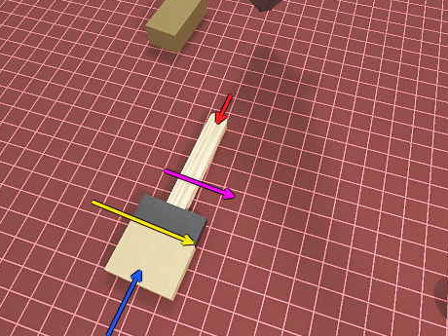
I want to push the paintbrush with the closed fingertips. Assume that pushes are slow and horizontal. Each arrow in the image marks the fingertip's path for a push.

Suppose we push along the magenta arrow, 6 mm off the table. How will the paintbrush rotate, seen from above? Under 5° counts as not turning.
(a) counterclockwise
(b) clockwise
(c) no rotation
b
